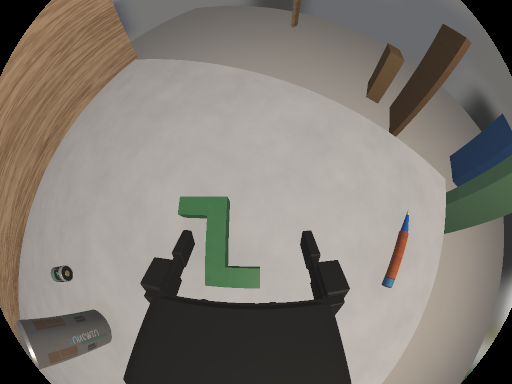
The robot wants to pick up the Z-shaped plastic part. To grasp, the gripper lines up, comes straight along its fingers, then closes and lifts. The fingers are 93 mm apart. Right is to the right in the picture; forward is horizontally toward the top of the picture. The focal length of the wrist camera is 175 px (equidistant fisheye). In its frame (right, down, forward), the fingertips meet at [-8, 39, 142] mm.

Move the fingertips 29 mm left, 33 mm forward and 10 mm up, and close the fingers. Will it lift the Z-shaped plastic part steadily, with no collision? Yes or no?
No

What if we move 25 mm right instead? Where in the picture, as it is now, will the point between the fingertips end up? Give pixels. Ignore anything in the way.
[275, 239]

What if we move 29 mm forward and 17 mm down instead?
[247, 210]
